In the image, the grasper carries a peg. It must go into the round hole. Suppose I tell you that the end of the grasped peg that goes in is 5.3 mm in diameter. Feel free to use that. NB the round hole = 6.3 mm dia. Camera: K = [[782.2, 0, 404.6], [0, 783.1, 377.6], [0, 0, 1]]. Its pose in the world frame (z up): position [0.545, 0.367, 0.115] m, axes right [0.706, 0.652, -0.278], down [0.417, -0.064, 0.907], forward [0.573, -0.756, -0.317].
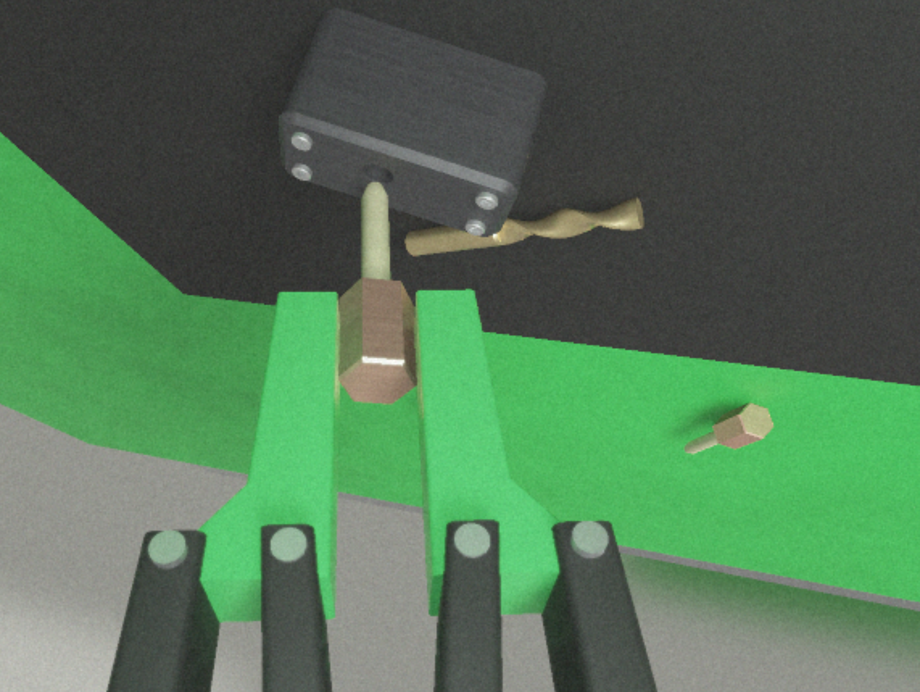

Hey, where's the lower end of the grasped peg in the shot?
[374, 189]
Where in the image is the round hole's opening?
[377, 174]
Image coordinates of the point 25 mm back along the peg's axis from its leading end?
[376, 275]
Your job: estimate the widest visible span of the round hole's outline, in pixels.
31
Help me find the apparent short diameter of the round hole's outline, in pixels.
17
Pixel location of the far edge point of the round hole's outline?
[375, 182]
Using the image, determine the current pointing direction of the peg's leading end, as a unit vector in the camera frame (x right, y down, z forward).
[-0.03, -0.79, 0.61]
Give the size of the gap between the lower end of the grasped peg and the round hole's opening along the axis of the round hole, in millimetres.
2
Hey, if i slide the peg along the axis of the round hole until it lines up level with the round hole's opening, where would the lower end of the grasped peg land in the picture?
[377, 180]
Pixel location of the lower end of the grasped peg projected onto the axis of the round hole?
[374, 183]
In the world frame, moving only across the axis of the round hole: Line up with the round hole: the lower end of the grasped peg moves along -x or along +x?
-x
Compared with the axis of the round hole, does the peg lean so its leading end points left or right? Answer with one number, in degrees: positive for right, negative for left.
-13
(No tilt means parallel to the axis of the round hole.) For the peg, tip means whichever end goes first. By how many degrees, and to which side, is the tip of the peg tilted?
13° to the left
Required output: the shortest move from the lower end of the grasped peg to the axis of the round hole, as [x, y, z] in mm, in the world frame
[-1.3, 1.5, 0.0]
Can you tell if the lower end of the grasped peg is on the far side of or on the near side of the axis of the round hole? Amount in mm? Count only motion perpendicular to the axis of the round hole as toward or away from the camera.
2 mm to the far side
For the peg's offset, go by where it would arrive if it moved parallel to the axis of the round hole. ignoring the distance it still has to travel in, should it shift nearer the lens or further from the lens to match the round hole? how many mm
nearer the lens, 2 mm
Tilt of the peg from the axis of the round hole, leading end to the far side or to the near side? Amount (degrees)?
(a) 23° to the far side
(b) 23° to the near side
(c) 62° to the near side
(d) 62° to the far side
a
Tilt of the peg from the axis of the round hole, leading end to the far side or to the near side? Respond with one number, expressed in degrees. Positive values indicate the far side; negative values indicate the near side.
+23
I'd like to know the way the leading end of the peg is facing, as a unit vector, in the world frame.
[0.00, -0.44, -0.90]
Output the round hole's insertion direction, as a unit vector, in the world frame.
[0.00, 0.00, -1.00]
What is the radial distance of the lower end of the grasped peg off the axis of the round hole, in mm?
2
